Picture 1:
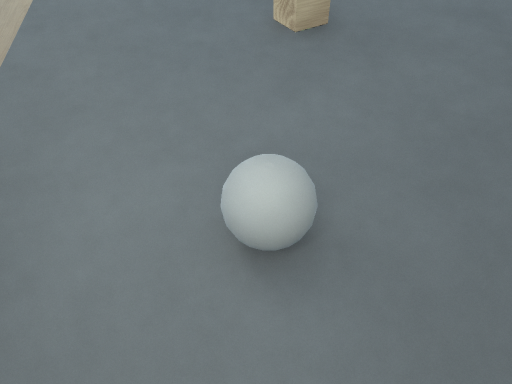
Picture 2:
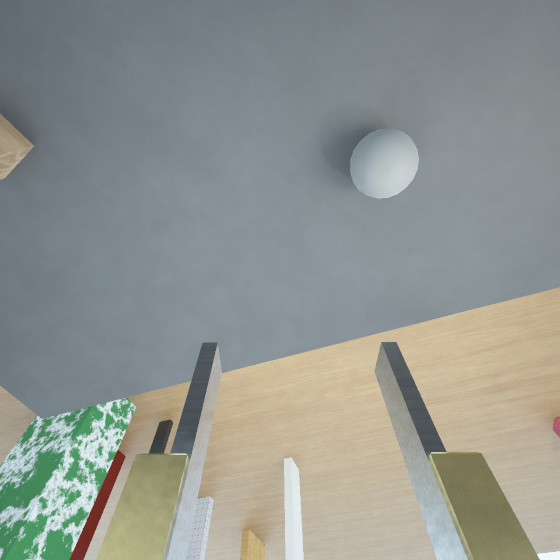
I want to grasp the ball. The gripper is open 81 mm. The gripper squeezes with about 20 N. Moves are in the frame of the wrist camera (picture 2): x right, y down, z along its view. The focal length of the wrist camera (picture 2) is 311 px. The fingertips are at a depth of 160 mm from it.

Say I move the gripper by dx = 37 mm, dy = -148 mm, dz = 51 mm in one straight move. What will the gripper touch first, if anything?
The ball

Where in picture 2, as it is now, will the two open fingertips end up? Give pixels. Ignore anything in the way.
[289, 120] and [408, 119]

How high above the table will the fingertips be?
12 mm
